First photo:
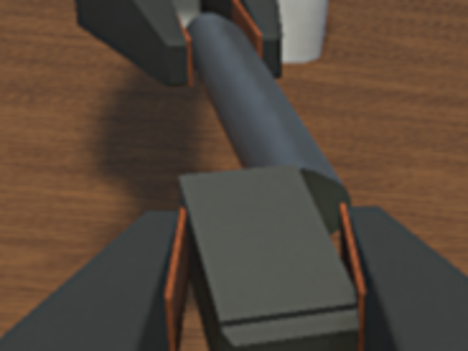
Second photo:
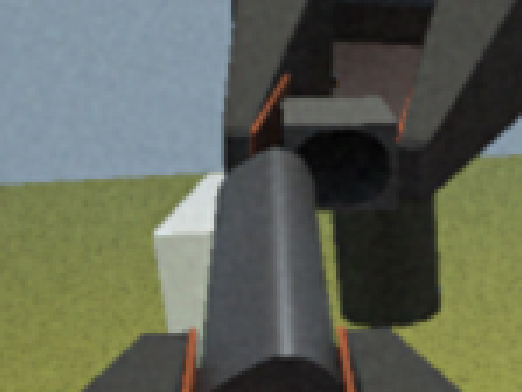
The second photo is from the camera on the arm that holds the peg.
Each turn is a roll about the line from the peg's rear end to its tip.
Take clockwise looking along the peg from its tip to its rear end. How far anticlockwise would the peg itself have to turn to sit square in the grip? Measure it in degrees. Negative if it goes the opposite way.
31
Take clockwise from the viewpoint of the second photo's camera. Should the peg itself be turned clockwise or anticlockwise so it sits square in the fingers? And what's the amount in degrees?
clockwise, 31°
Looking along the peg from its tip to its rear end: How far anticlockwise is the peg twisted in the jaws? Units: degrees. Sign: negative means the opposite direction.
-31
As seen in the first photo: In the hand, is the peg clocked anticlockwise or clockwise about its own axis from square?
clockwise
